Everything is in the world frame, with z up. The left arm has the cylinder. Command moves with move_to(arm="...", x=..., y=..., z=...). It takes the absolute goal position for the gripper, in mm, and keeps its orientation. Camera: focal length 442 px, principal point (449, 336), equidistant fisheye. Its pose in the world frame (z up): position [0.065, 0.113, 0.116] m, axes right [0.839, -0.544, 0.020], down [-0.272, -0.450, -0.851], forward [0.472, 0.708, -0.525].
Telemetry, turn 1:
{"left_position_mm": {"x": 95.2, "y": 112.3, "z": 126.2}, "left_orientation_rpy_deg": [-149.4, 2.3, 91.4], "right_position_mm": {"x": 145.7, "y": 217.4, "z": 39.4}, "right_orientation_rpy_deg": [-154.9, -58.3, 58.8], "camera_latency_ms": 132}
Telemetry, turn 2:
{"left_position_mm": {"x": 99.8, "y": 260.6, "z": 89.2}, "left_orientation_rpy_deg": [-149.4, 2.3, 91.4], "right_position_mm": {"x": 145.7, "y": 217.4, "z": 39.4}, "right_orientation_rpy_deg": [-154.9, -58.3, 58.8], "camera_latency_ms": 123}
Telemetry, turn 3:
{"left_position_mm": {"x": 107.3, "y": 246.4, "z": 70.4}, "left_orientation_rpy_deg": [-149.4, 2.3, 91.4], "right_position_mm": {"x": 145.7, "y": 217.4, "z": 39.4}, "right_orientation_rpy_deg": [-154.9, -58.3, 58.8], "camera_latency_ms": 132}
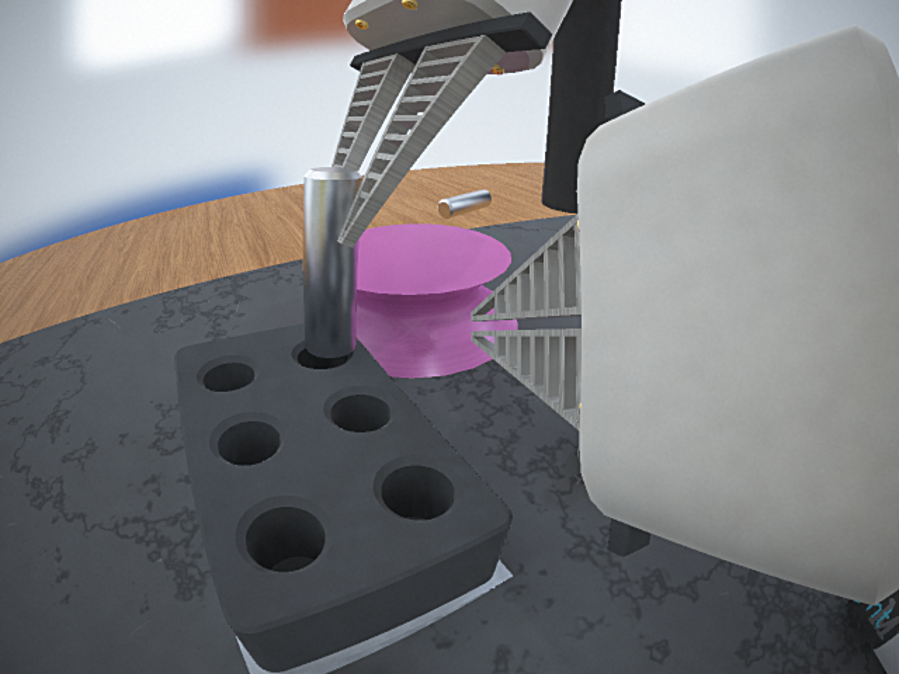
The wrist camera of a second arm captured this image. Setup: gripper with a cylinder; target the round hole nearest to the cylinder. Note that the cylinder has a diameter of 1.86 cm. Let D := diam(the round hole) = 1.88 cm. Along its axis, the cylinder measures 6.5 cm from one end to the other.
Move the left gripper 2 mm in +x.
move_to(arm="left", x=109.3, y=246.4, z=70.4)
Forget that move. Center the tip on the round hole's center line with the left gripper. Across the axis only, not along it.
move_to(arm="left", x=104.0, y=246.3, z=70.7)
